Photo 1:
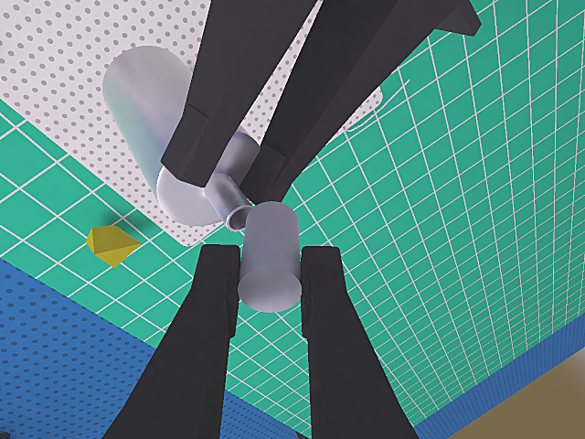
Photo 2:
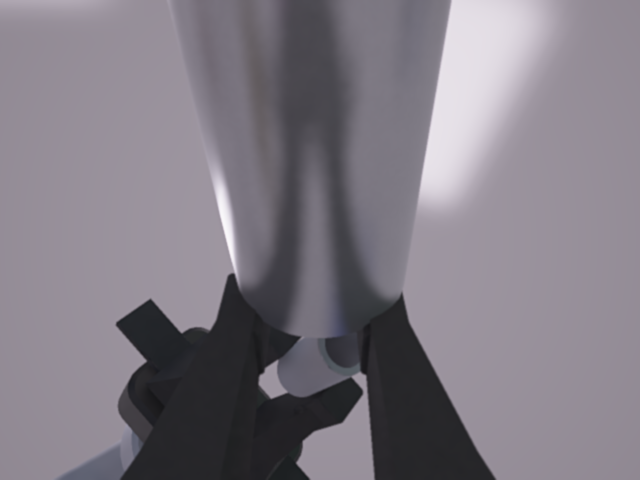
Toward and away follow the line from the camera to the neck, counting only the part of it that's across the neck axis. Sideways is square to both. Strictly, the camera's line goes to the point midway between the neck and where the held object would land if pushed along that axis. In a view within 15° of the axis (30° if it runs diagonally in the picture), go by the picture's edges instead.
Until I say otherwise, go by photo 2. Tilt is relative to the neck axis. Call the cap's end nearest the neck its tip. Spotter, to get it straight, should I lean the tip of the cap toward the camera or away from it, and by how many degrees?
Away from the camera, 13°
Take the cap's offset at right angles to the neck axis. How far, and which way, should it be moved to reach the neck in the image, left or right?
5.8 mm left
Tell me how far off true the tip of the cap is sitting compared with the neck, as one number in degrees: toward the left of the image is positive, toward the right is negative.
-29°
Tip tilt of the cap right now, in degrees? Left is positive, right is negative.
-29°
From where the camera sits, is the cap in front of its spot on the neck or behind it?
in front
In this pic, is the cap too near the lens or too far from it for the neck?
Too near
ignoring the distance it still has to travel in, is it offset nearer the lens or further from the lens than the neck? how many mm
nearer the lens, 5.0 mm
